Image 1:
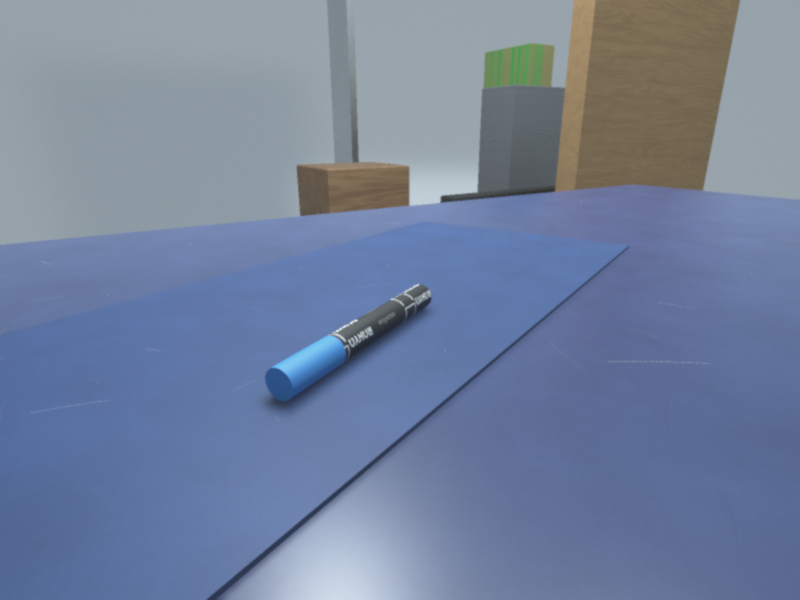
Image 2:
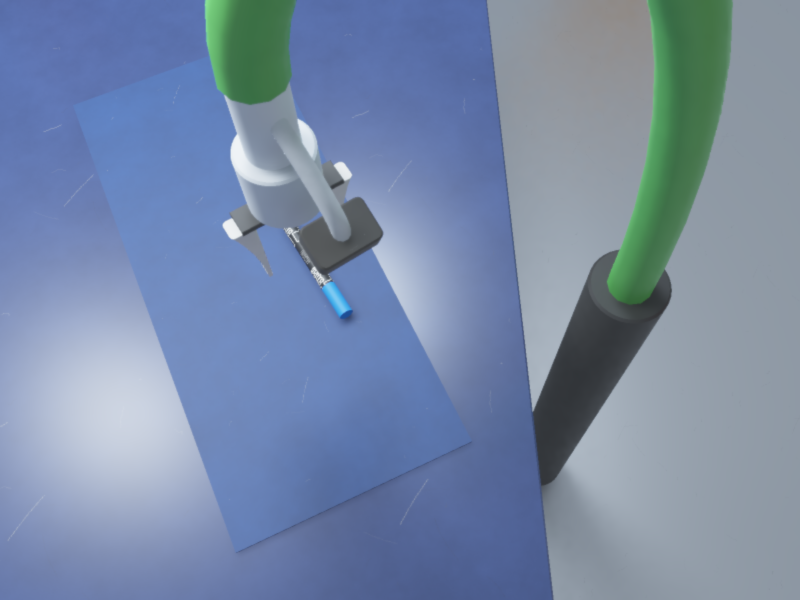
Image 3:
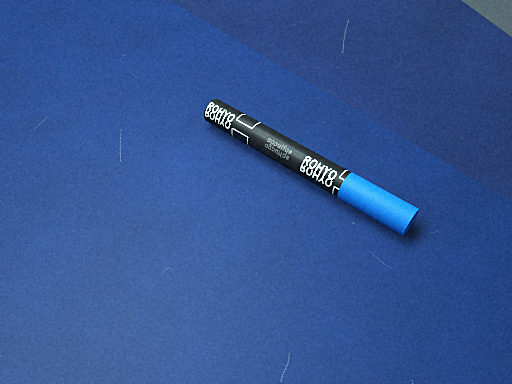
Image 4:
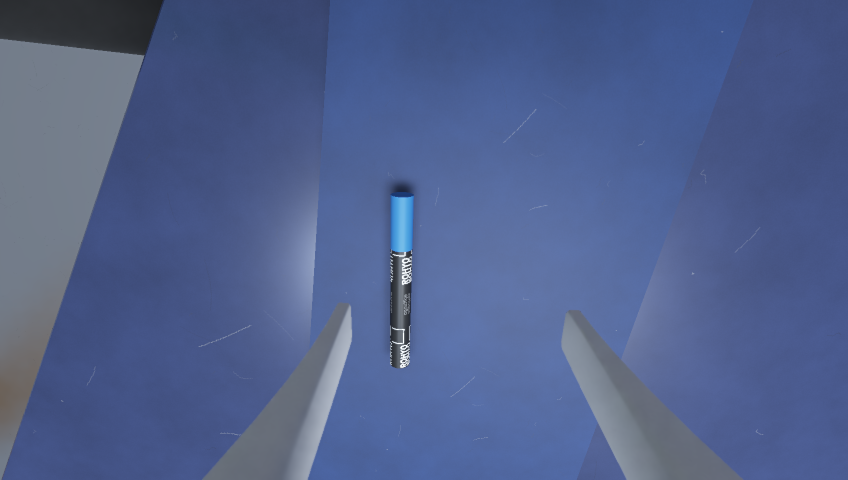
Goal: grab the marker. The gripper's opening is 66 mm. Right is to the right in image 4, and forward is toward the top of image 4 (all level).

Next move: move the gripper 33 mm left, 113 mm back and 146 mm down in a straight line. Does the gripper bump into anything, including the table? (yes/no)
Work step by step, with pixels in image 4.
Path of the gripper's tip: [457, 324] to [396, 352]
Height above the table: 179 mm to 33 mm
Nothing is in the way.
Answer: no
